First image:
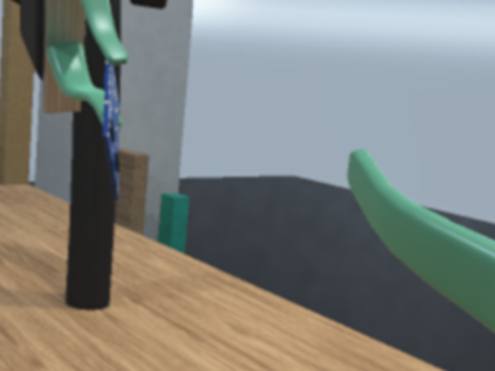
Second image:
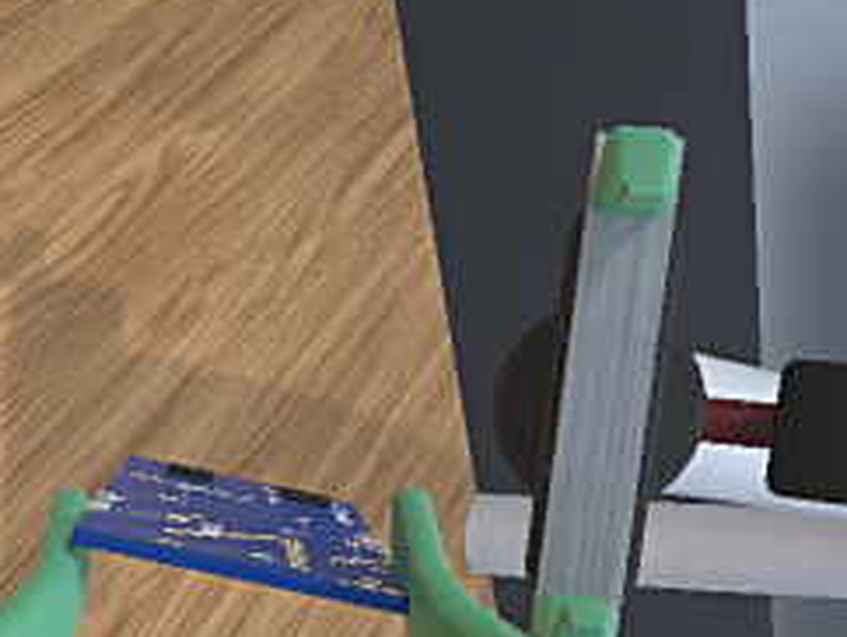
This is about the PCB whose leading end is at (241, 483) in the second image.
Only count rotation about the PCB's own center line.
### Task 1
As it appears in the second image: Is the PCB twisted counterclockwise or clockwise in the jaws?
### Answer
Clockwise
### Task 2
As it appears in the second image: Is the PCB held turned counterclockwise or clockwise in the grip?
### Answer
Clockwise
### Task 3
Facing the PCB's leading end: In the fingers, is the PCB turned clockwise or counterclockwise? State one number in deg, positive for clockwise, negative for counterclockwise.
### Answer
-12.2
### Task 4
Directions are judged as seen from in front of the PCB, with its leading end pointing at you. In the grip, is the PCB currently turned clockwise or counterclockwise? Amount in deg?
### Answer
Counterclockwise, 12.2 degrees
